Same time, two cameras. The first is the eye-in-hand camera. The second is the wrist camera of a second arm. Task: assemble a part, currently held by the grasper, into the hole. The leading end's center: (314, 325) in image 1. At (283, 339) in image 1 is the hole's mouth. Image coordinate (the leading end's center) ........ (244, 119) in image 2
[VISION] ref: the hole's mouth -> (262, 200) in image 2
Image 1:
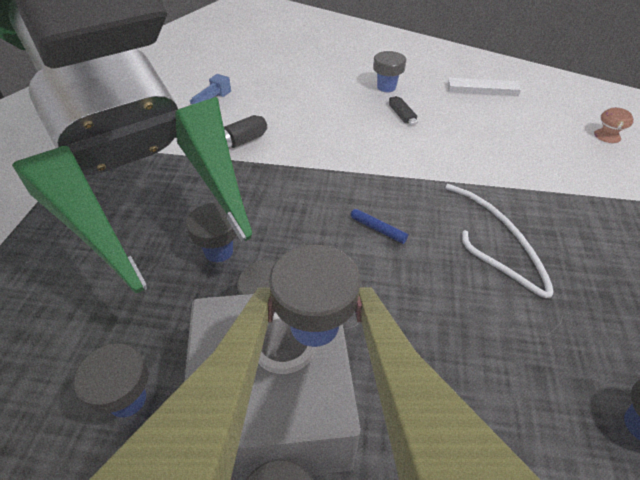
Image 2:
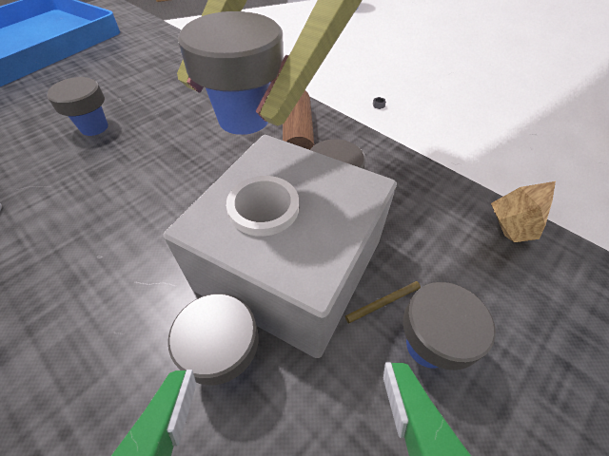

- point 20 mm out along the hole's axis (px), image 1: (281, 314)
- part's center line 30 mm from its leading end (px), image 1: (314, 280)
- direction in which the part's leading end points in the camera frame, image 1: [0.00, 0.68, 0.73]
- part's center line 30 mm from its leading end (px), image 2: (231, 38)
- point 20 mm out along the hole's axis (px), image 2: (258, 164)
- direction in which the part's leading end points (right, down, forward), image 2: [-0.01, 0.62, 0.79]
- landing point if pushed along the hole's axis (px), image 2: (252, 172)
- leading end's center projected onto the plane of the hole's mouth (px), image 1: (314, 359)
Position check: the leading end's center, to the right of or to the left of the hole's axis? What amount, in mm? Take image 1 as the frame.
right, 14 mm
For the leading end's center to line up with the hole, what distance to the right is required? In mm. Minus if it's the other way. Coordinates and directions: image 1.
-14
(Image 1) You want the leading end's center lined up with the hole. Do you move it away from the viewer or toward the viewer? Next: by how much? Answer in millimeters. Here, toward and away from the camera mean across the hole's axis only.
away, 12 mm
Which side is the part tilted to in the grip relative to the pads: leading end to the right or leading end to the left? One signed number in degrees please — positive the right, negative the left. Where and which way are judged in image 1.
0.0
